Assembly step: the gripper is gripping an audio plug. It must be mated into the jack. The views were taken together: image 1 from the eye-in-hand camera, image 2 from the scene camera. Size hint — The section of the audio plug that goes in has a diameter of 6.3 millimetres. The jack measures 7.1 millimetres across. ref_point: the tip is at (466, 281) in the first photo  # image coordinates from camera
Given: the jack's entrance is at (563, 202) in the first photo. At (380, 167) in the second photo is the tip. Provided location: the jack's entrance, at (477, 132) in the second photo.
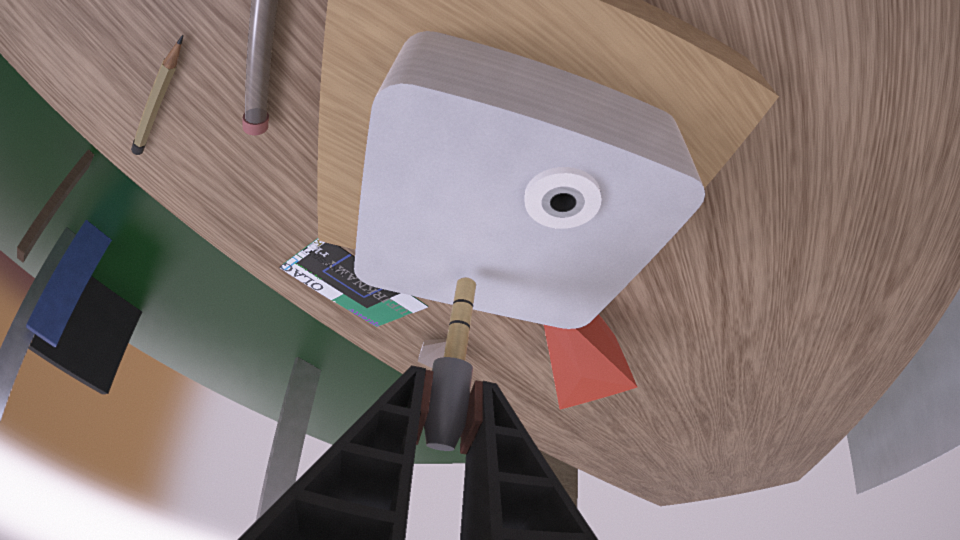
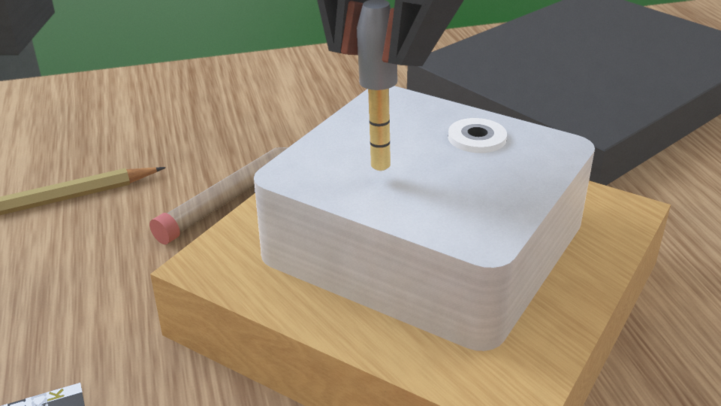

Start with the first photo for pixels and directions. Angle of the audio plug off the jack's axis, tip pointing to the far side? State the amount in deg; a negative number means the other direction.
1
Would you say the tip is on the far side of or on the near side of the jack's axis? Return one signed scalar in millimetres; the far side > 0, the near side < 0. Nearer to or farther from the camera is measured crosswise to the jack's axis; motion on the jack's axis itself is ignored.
34
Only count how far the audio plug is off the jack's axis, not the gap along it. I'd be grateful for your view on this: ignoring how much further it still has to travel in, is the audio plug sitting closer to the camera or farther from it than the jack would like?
farther
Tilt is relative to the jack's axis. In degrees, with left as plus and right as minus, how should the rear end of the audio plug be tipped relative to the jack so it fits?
-2°
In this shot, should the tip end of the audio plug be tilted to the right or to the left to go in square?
It should be tilted to the left.
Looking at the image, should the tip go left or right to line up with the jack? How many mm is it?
Right, 27 mm
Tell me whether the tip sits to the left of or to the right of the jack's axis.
Left
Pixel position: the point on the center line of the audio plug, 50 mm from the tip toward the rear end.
(442, 432)
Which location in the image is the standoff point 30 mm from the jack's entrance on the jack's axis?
(568, 298)
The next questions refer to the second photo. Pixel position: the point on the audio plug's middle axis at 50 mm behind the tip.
(376, 17)
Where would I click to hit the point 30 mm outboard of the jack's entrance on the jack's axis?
(484, 52)
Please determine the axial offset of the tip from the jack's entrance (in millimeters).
2 mm
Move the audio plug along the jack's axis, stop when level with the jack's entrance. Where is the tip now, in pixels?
(380, 173)
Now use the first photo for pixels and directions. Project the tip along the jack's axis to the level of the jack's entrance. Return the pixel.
(467, 275)
